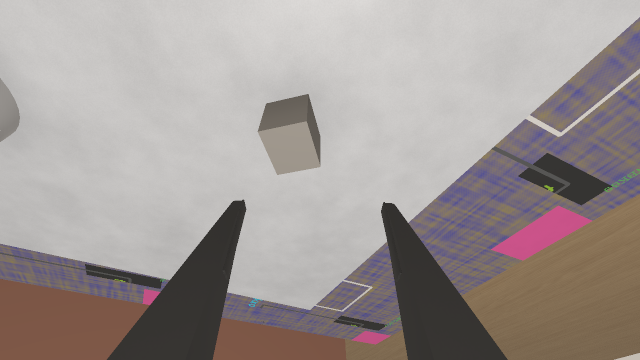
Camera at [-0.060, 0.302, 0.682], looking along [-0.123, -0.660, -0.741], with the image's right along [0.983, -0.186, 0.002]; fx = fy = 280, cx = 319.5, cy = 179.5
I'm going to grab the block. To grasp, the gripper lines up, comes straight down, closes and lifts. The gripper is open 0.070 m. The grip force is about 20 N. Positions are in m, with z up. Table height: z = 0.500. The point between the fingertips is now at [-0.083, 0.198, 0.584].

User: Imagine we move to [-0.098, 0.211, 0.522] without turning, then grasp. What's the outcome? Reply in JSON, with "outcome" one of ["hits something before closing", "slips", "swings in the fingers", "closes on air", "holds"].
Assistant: {"outcome": "holds"}

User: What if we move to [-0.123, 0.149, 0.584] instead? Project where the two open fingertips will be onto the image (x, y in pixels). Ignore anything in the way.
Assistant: [213, 263] and [322, 265]

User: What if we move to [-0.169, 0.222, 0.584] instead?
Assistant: [61, 193] and [205, 196]

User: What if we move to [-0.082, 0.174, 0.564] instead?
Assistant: [267, 205] and [380, 207]

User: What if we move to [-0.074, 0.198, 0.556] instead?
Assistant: [269, 166] and [388, 169]
